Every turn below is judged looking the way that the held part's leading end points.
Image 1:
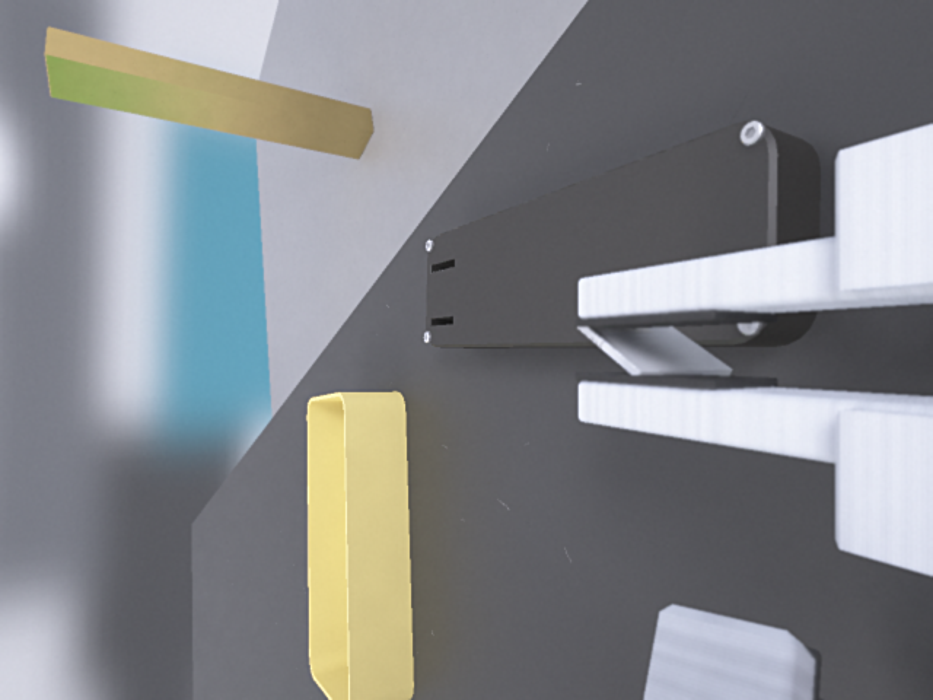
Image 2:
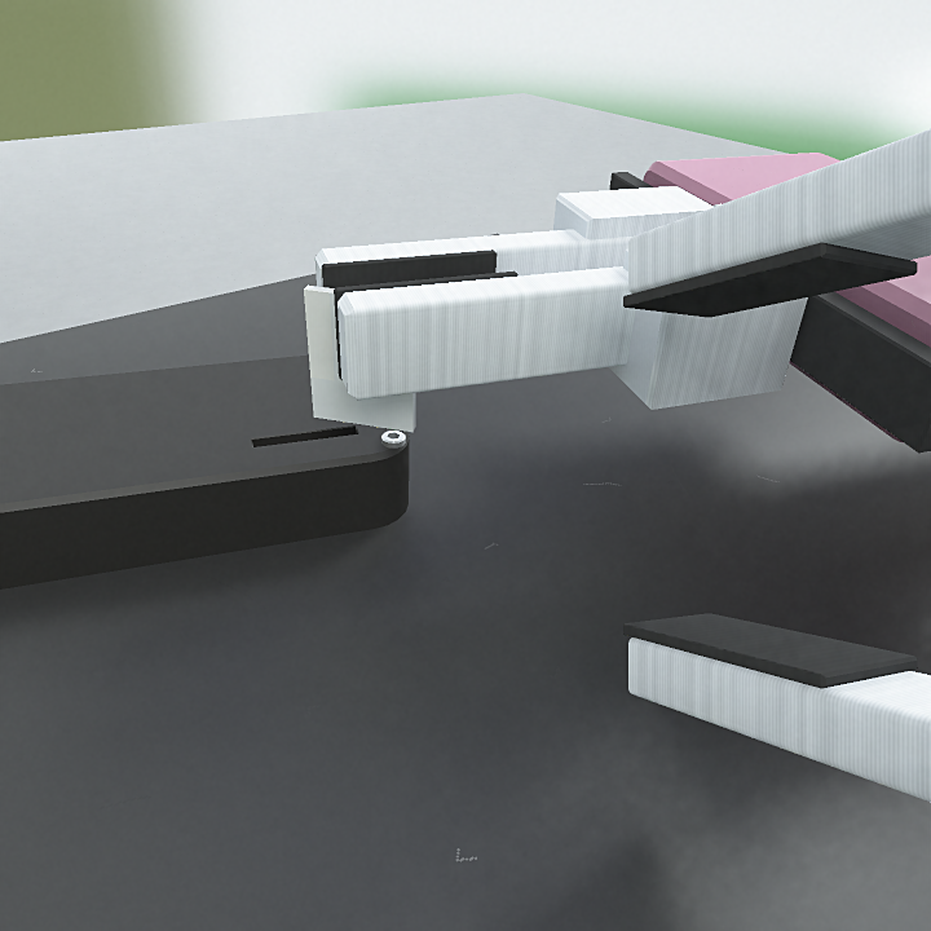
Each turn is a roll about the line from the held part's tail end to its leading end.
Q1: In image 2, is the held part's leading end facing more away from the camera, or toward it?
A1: away
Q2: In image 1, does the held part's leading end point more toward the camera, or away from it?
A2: away
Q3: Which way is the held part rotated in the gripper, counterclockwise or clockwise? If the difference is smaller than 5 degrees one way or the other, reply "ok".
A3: clockwise
